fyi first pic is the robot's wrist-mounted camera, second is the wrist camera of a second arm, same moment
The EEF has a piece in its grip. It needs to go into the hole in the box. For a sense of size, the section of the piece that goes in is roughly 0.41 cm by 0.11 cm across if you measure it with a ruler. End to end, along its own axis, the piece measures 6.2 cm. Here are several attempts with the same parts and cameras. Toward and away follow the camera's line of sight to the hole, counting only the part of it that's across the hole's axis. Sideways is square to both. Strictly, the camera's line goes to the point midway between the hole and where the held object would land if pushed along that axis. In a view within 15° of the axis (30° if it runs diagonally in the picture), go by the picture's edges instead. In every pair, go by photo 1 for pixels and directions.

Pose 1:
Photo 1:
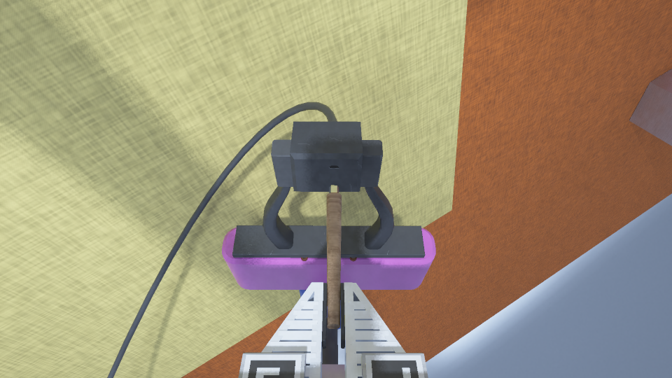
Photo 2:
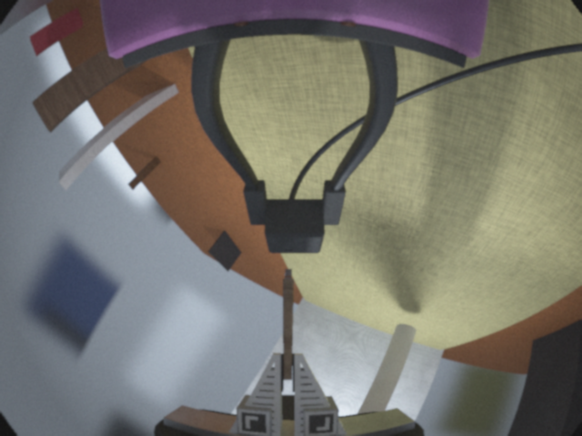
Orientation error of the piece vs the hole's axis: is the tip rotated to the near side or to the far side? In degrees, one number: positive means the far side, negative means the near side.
0

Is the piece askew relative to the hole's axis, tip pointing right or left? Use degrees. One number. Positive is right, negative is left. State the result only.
0

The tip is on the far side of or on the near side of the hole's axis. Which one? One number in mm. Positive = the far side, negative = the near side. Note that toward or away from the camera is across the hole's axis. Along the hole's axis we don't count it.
0.0

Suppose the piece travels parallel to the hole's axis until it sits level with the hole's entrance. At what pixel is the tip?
(334, 167)

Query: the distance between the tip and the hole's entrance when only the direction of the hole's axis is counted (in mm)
11.7 mm

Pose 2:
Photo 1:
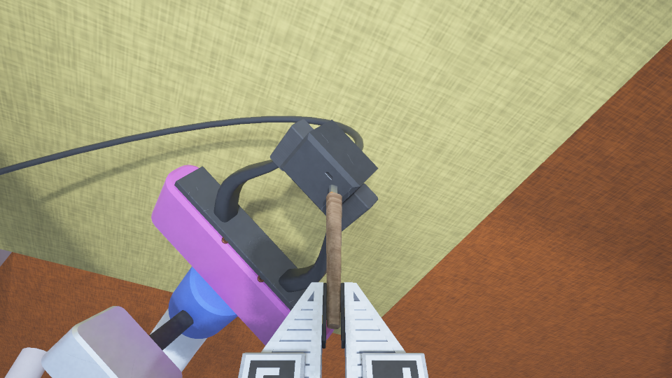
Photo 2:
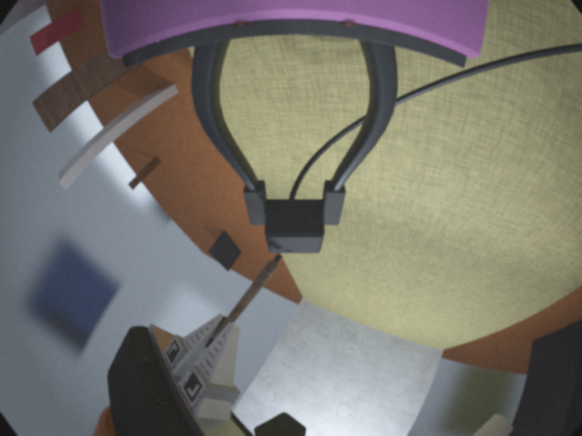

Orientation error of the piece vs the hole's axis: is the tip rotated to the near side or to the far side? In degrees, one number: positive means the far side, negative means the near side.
1

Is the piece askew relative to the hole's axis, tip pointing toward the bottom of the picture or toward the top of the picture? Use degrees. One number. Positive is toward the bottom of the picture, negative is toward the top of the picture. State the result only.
-33

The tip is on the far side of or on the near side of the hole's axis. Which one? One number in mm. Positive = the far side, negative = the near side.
-0.4

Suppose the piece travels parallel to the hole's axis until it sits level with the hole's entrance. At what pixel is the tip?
(337, 183)

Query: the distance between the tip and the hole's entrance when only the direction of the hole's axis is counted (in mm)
3.0 mm
